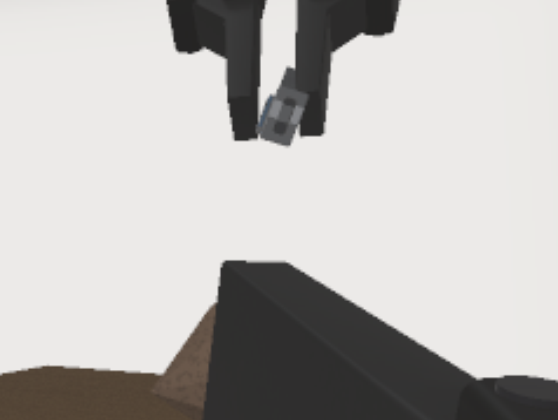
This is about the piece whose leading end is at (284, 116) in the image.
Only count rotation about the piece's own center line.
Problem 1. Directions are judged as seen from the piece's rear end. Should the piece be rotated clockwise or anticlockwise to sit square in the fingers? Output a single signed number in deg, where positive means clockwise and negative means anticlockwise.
21.9

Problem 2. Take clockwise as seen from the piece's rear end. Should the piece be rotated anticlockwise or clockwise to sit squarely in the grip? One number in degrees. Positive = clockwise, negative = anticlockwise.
21.9
